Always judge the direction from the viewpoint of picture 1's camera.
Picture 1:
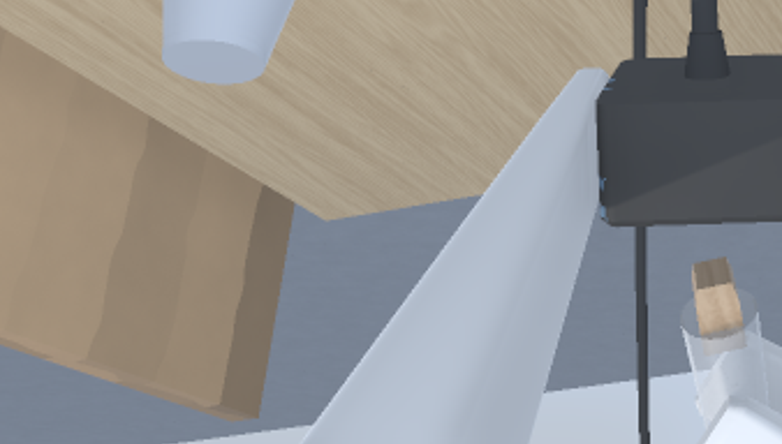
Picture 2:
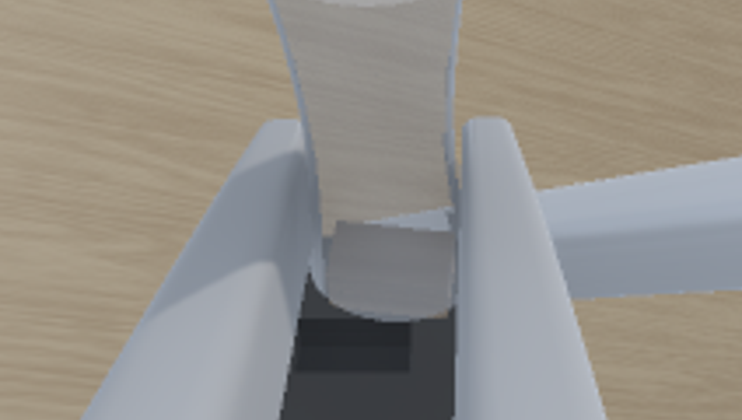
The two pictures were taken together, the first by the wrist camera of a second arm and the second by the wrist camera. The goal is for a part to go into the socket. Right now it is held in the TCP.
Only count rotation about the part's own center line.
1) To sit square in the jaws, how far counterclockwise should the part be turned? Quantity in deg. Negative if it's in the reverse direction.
-7
